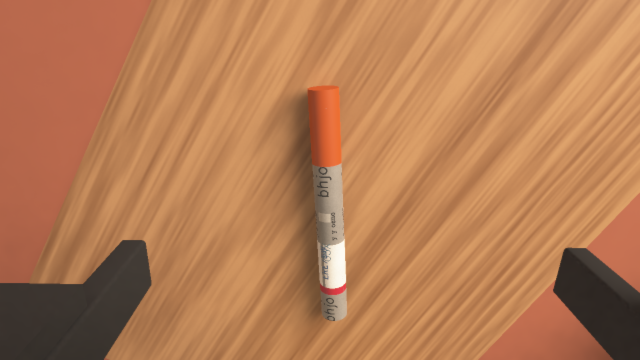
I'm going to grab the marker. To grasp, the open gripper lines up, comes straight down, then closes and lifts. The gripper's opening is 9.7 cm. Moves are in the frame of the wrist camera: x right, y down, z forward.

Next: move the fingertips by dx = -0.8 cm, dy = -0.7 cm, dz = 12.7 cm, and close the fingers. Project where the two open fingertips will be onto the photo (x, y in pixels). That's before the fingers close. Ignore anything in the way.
(232, 203) and (408, 206)

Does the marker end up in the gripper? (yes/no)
no

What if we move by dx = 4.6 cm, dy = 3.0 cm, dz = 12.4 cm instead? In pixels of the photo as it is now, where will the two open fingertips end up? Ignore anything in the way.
(330, 272) and (510, 275)

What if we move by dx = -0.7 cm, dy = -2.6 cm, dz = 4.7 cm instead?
(184, 160) and (459, 166)

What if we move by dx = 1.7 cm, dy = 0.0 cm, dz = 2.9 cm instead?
(243, 244) and (556, 249)
